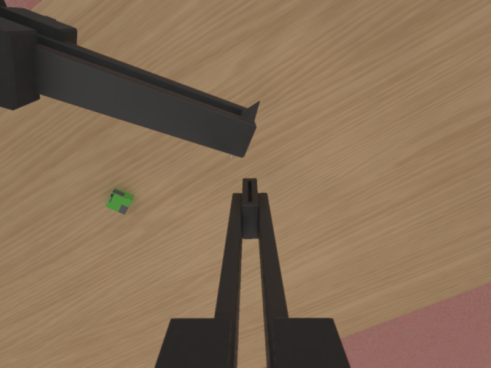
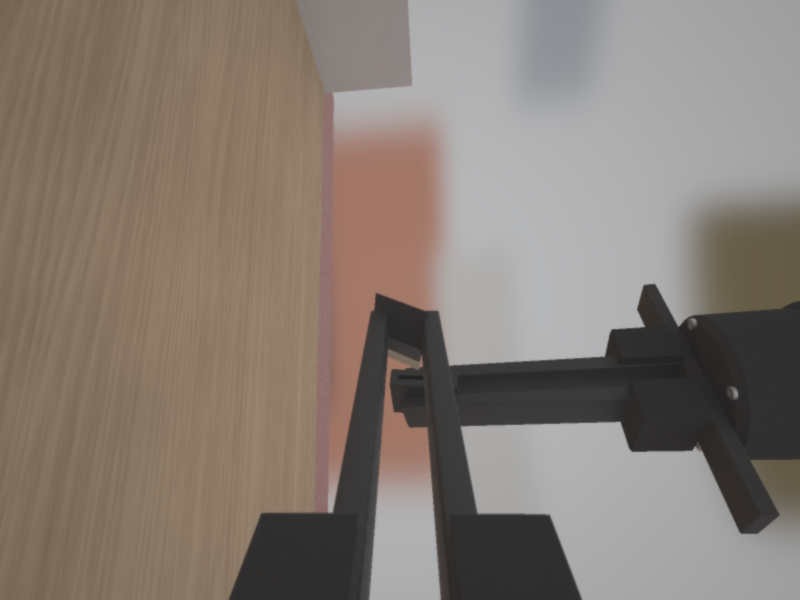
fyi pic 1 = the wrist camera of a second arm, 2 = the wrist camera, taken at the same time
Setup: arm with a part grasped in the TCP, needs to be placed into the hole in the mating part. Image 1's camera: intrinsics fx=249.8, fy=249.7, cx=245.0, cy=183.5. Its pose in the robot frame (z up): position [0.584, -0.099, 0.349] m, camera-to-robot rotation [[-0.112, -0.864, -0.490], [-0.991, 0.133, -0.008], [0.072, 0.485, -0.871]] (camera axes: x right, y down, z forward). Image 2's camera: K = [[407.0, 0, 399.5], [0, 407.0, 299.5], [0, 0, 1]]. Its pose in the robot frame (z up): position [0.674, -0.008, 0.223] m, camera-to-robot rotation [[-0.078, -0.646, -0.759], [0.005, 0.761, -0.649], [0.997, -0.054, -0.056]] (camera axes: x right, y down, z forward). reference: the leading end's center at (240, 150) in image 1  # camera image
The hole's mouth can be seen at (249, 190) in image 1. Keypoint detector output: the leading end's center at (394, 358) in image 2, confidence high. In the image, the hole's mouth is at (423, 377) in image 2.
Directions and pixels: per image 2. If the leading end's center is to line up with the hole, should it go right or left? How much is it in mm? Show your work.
Leading end at (394, 358), hole at (423, 377)
Gap along the axis ≈ 21.0 mm
Pushed straight in, it lands at (397, 387)
Its miss has a component of 26.8 px left
Scale that way ≈ 2.18 px/mm
Offset = 26.8 / 2.18 = 12.3 mm
=> 12.3 mm right
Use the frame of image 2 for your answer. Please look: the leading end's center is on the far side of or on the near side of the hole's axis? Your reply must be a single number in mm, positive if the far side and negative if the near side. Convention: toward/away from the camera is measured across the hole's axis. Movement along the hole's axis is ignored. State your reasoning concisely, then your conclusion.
Image 2: leading end at (394, 358), hole at (423, 377)
Image 1: leading end at (240, 150), hole at (249, 190)
Let g be the gap along the axis, d the offset away from image 2's camera, and s the offset to the right in image 2
s ≈ -12.3 mm
In image 2 it looks 8.3 mm out along the axis: 0.57 g + 0.82 d + 0.05 s = 8.3
In image 1 it looks 24.0 mm out along the axis: 0.86 g + 0.07 d - 0.51 s = 24.0
Solving: g = 20.9 mm, d = -3.7 mm
=> -3.7
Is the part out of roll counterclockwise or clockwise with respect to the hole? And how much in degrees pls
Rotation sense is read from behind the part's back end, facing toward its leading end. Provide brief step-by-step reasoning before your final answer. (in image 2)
Across its leading end, its midline runs from (371, 348) to (418, 369)
Matched to the hole, that would run from (367, 355) to (421, 362)
So it's rolled about 24° clockwise
=> 24 degrees clockwise
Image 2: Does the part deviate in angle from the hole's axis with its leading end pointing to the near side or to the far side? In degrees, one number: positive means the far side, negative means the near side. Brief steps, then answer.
If it were straight, the part would be seen about 38° from end-on
It's seen about 52° from end-on
Its back end leans 52 - 38 = 14° to the far side, so its leading end points to the near side
=> -14
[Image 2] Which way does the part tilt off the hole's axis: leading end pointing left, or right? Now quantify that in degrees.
11 degrees left
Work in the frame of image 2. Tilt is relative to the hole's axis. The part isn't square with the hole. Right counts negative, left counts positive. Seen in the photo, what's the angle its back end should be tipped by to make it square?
11°
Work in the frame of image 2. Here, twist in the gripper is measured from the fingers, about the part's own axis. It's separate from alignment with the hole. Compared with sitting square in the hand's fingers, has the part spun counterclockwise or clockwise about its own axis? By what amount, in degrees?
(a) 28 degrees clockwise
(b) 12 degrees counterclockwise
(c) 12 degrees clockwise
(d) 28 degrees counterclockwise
a
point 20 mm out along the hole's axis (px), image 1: (249, 159)
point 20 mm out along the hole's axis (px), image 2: (422, 350)
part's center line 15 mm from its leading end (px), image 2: (398, 329)
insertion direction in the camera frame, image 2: [0.07, 0.71, 0.70]
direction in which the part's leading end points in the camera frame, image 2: [-0.11, 0.86, 0.50]
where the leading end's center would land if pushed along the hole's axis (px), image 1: (241, 180)
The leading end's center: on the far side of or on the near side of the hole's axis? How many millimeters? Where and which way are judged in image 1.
11.7 mm to the far side
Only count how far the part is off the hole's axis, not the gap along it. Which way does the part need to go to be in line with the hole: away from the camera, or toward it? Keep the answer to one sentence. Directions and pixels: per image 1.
It needs to go toward the camera.
